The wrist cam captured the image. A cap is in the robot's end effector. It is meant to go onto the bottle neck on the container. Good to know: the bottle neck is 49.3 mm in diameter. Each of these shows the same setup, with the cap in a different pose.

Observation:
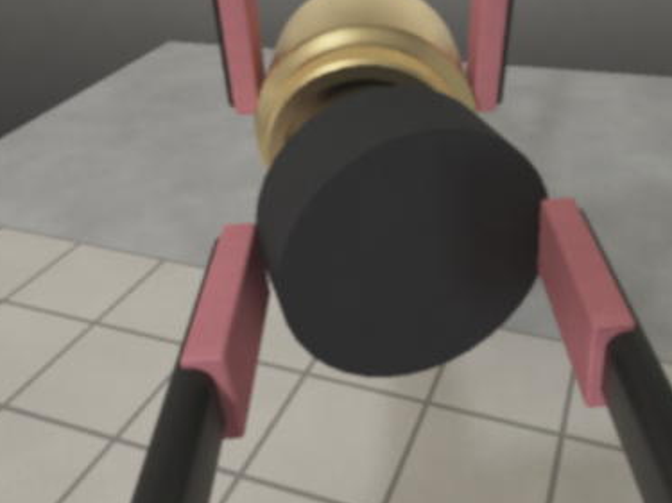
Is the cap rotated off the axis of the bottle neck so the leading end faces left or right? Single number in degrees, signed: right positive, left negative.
-18
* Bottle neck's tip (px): (367, 157)
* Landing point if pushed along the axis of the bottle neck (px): (383, 158)

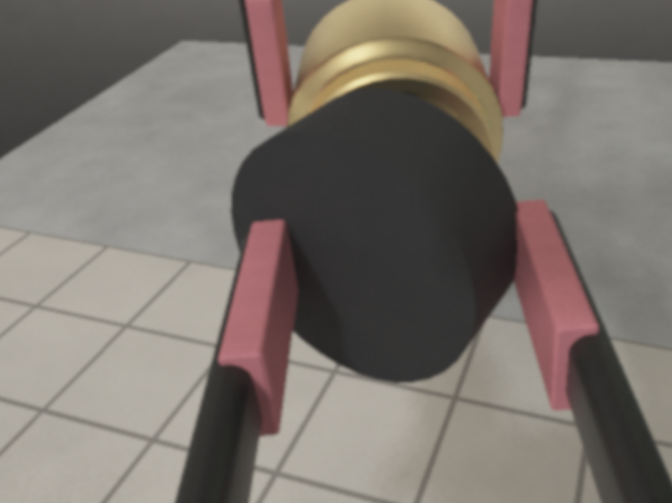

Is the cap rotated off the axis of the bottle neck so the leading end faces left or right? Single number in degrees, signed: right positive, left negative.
33
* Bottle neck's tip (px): (397, 167)
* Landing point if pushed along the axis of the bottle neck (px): (396, 152)

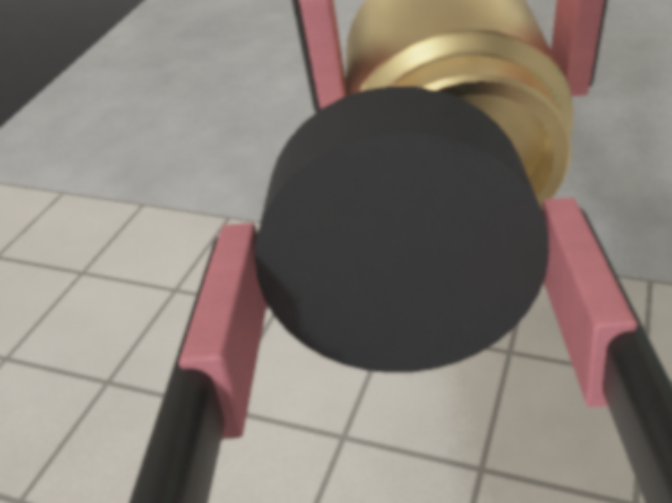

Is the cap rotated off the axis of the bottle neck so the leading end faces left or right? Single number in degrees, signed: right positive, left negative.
0
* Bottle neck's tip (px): (469, 168)
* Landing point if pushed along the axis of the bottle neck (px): (394, 159)

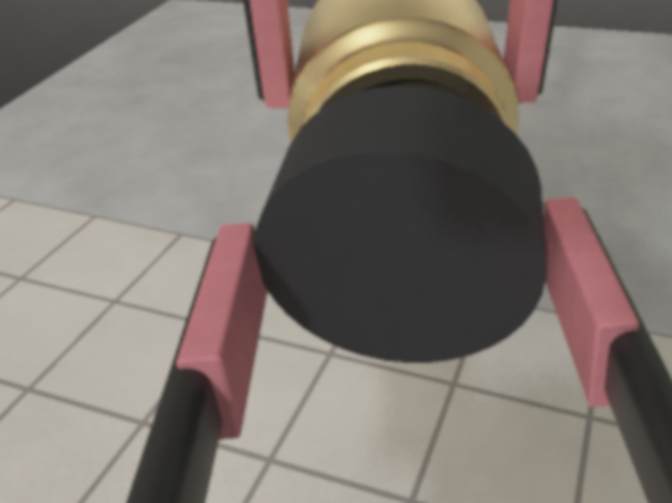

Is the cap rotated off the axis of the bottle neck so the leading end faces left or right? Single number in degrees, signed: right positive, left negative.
10
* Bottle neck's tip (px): (407, 158)
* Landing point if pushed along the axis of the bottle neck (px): (406, 158)

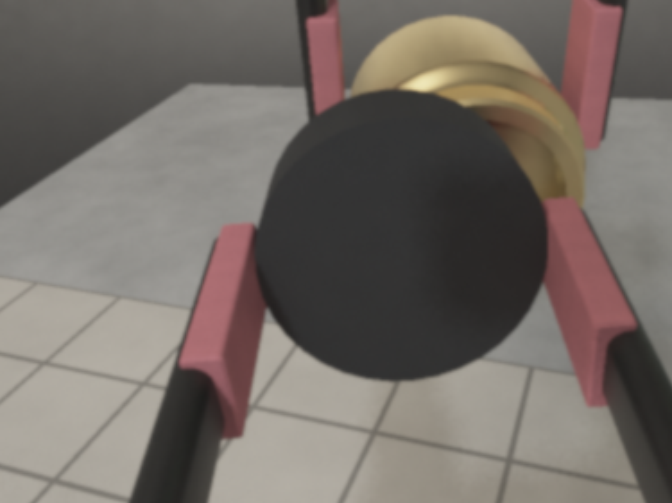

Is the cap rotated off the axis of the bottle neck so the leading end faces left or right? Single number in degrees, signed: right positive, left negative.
-2
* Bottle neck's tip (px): (476, 205)
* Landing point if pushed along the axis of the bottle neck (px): (396, 208)

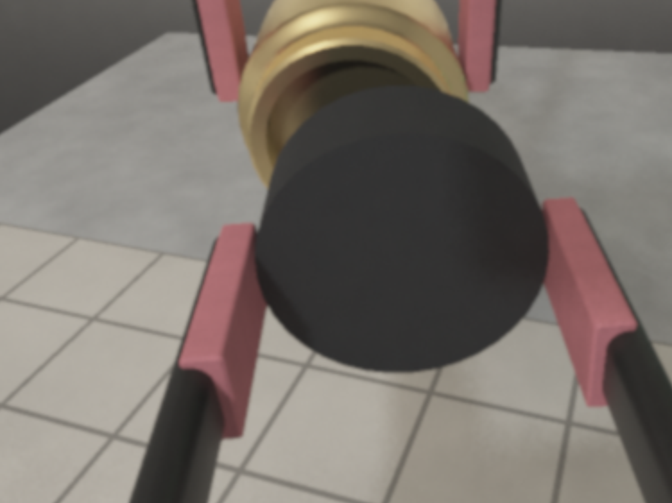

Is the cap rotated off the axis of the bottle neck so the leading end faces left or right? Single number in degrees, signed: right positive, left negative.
0
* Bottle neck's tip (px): (354, 143)
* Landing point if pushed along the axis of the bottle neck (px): (396, 164)

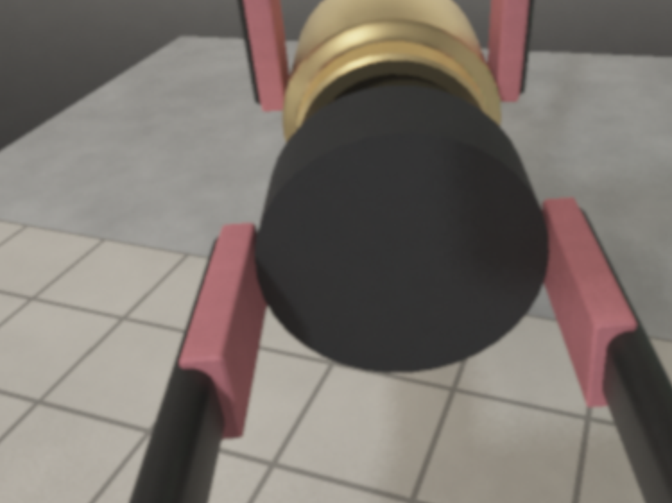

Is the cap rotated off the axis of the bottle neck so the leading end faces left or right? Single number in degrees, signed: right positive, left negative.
0
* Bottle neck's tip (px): (394, 151)
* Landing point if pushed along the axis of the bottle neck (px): (394, 151)

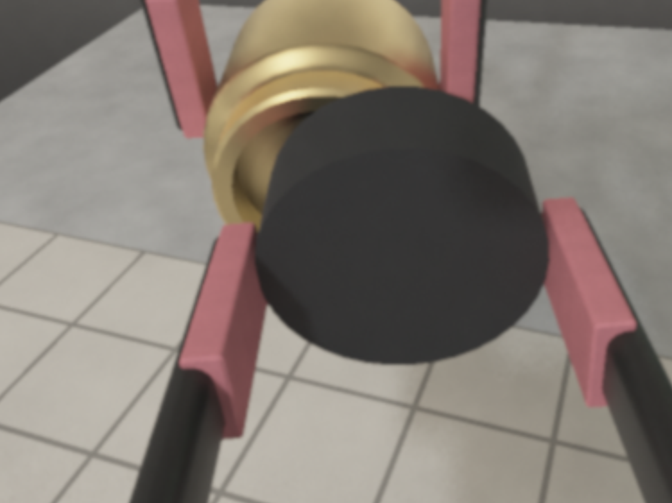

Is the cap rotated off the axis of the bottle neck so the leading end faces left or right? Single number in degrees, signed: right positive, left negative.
1
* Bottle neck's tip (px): (326, 192)
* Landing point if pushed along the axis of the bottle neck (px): (399, 186)
